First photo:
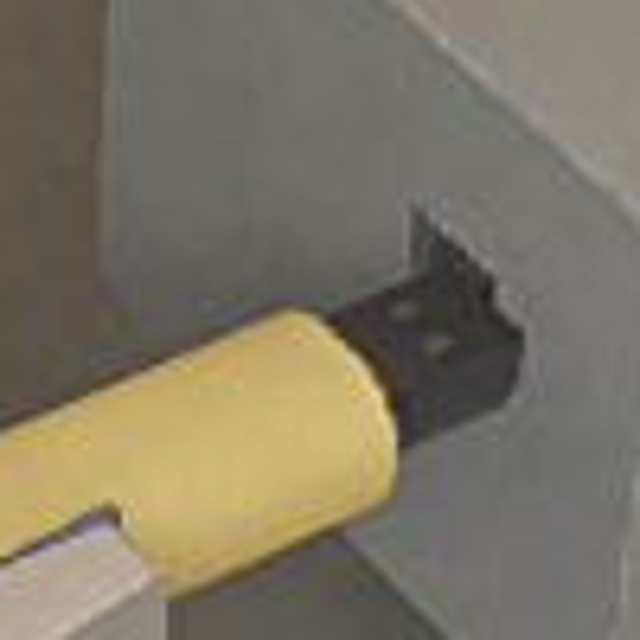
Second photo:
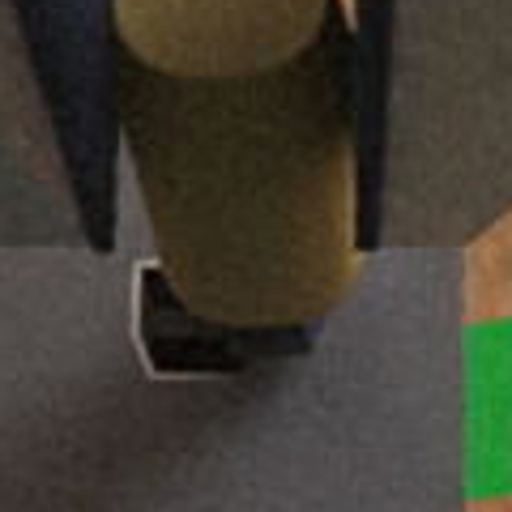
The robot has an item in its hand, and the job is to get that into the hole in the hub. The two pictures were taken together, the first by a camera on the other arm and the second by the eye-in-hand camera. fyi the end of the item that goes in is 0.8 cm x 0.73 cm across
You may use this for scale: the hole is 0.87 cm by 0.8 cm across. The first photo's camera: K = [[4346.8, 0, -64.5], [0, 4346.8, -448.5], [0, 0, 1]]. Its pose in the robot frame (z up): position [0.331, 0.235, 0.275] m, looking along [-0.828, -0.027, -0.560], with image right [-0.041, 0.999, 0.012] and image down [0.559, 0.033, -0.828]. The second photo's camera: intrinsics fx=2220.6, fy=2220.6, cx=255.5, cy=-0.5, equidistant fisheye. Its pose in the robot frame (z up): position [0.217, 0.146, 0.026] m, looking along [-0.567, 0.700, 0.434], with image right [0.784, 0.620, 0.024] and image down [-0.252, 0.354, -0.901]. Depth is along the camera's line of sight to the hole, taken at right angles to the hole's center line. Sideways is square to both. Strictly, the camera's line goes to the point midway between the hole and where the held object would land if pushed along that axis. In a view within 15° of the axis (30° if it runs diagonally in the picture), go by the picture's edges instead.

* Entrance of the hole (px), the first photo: (450, 286)
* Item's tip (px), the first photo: (484, 338)
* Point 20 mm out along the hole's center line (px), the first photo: (207, 404)
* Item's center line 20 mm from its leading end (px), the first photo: (235, 449)
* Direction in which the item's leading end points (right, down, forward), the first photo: [0.84, -0.26, 0.47]
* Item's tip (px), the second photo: (271, 308)
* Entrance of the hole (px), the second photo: (198, 320)
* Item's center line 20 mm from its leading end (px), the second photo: (254, 201)
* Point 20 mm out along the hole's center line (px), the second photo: (176, 225)
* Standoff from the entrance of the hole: 1.5 mm
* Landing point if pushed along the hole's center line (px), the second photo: (272, 314)
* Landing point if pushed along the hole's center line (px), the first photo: (502, 329)

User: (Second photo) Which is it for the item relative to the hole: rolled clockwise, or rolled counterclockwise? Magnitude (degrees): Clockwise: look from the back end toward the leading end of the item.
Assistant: Counterclockwise, 1 degree

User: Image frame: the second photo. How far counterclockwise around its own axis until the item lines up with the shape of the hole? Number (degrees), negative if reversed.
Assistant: -1

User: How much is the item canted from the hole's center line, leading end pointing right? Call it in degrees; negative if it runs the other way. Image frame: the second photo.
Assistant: +1

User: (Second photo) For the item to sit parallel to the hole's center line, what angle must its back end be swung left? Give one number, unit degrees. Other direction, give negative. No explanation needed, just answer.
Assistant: -1

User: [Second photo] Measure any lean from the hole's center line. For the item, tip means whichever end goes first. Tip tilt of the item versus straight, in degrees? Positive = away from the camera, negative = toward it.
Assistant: -2°

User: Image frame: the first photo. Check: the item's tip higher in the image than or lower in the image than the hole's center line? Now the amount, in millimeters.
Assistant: Lower, 4.0 mm

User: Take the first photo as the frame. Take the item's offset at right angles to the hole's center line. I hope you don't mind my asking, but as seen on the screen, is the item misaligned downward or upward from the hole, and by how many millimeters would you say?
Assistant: Downward, 4.0 mm
